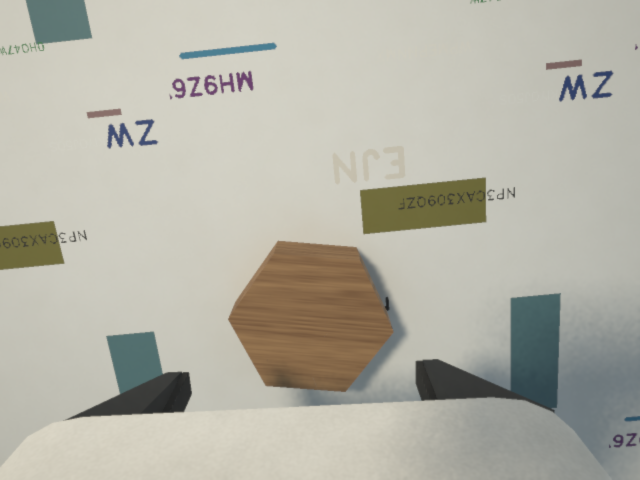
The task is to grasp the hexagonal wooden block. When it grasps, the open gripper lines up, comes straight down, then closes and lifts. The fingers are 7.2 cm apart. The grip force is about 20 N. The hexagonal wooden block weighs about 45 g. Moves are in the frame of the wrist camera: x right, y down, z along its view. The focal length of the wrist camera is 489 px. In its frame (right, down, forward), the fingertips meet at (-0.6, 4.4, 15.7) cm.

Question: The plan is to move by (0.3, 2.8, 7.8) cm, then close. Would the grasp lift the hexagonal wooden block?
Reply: No

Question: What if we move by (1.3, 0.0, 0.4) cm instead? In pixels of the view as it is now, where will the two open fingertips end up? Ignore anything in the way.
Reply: (234, 379) and (453, 368)

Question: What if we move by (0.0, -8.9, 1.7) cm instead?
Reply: (203, 118) and (405, 107)

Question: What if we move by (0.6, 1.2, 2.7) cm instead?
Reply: (227, 392) and (418, 382)

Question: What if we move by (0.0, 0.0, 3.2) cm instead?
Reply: (212, 358) and (399, 349)

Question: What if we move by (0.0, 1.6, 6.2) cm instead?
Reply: (227, 377) and (388, 369)

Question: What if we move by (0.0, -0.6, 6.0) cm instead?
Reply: (226, 329) and (388, 321)

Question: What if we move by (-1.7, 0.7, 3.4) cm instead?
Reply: (171, 375) and (355, 366)

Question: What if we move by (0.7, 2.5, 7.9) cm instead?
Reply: (248, 387) and (397, 380)
